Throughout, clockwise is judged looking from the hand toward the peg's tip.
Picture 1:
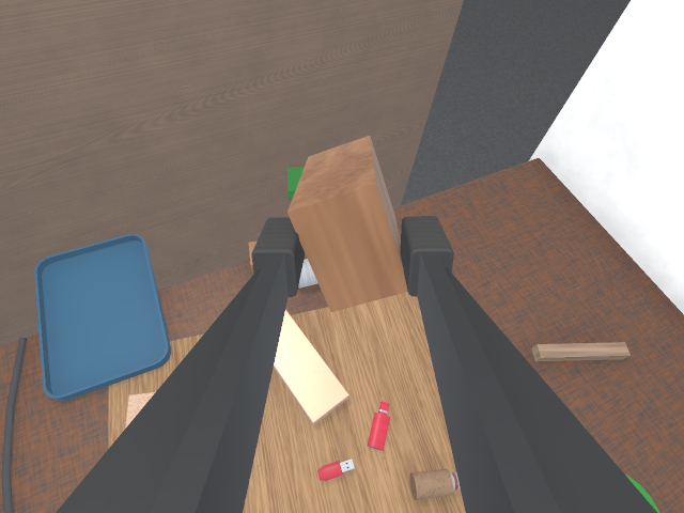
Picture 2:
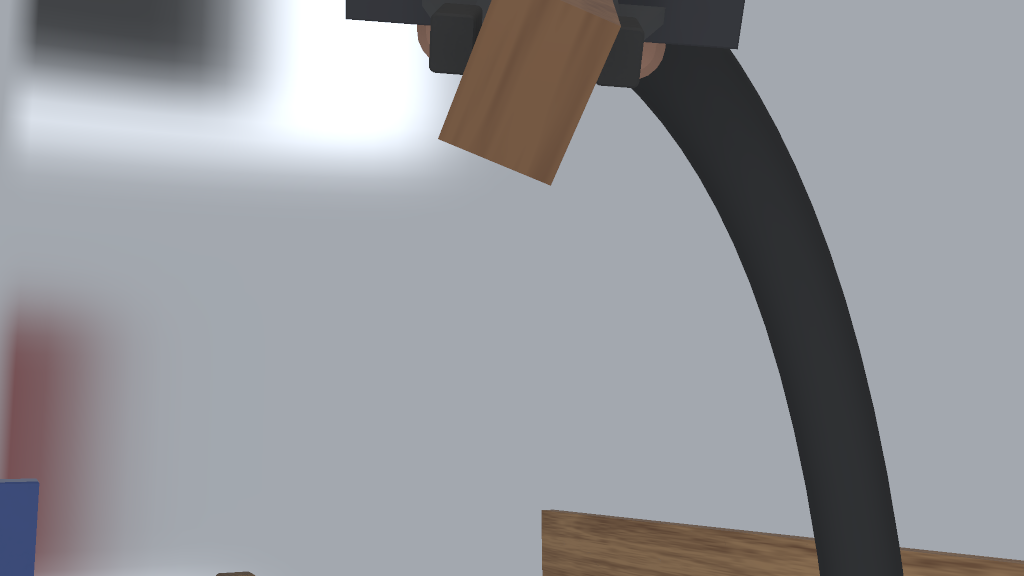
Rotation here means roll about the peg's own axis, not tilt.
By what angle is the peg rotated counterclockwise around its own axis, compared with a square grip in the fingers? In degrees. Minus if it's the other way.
18
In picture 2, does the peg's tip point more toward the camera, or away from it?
Toward
